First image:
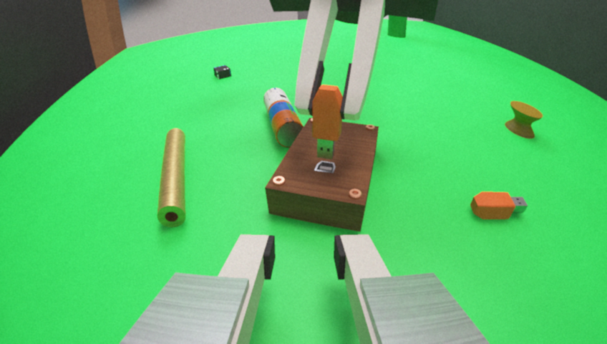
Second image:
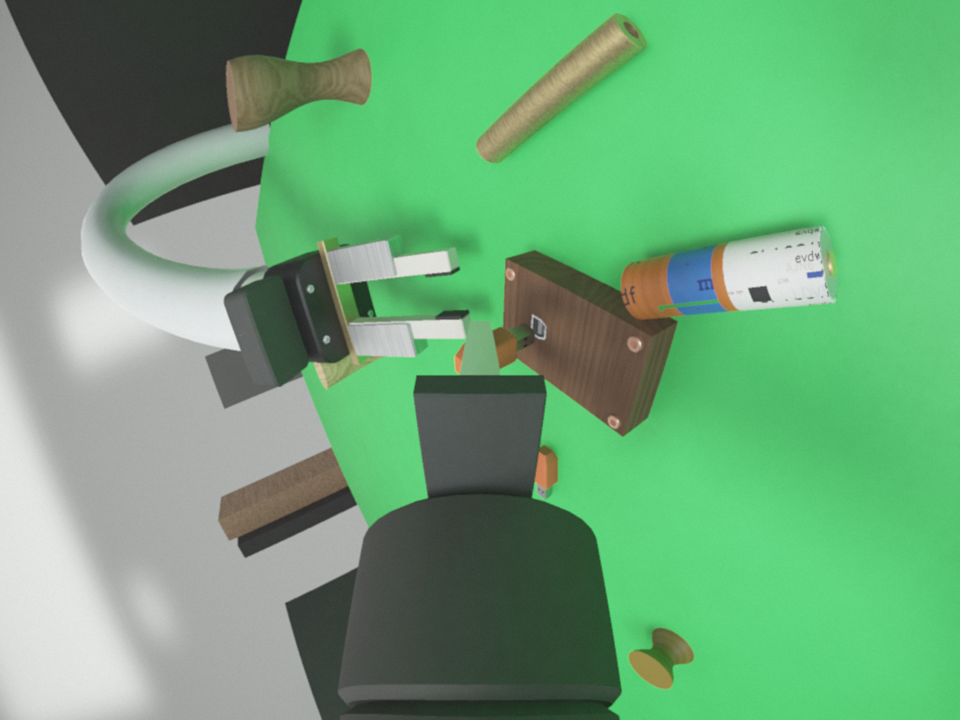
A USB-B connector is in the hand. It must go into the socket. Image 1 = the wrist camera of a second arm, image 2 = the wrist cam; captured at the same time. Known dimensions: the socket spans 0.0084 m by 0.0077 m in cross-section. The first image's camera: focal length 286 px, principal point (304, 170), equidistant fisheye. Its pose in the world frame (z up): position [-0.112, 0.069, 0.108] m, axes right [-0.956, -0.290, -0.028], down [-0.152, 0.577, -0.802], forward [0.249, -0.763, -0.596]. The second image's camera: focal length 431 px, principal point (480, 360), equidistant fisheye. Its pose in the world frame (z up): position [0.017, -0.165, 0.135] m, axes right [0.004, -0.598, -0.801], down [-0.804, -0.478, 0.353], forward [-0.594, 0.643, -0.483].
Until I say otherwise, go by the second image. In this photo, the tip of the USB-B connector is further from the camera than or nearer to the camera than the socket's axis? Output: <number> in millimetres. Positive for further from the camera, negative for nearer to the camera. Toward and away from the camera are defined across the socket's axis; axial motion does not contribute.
-1.0
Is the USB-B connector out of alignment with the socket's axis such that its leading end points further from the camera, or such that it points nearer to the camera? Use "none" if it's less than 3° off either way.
none
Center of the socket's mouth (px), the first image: (325, 166)
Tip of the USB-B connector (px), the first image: (326, 155)
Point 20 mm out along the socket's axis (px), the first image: (326, 133)
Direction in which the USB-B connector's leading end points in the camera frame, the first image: [0.00, 0.81, 0.58]
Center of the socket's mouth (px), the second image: (538, 328)
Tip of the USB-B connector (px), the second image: (529, 333)
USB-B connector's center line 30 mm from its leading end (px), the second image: (474, 360)
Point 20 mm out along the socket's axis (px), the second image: (503, 343)
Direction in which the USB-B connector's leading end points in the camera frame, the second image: [0.79, -0.38, 0.49]
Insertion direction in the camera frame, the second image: [0.80, -0.35, 0.48]
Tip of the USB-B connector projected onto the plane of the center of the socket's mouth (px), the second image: (540, 329)
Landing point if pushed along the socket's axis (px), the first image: (325, 165)
